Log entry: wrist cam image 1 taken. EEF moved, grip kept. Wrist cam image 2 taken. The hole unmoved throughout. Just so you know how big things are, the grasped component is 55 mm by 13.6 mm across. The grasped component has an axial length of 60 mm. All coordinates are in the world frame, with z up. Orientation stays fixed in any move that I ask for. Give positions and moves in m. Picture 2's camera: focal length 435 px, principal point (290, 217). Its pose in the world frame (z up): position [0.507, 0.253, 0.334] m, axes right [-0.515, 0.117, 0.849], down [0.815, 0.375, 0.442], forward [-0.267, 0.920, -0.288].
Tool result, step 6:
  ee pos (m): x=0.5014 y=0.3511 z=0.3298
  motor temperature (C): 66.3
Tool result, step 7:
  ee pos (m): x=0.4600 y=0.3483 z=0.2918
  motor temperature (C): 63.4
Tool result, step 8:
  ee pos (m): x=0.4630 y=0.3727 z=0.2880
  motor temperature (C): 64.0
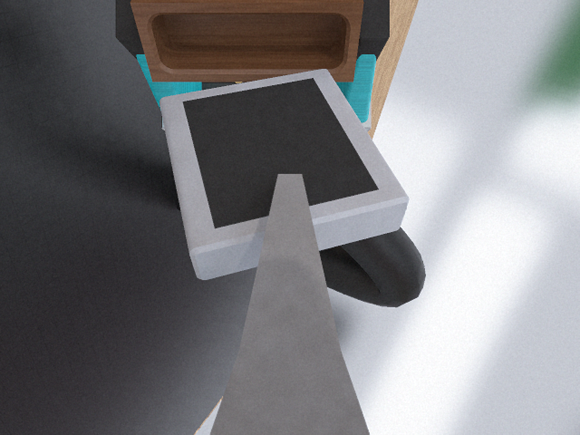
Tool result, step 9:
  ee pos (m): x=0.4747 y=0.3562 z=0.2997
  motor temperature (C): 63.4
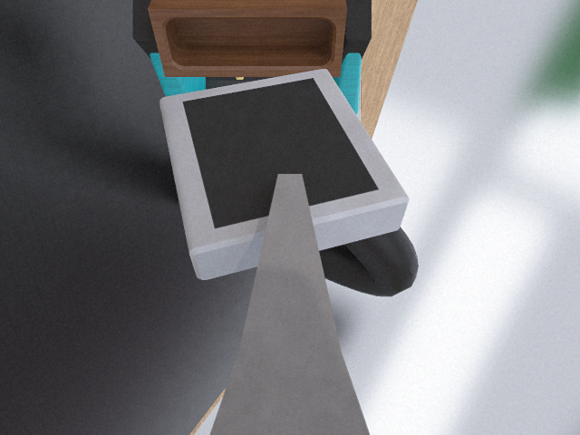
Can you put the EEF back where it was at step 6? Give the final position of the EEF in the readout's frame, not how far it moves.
x=0.5014 y=0.3511 z=0.3298
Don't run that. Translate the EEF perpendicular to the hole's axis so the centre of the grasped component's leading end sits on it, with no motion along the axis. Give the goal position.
x=0.4742 y=0.3536 z=0.2991
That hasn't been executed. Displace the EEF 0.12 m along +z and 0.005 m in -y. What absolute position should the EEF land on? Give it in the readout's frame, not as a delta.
x=0.4747 y=0.3512 z=0.4197
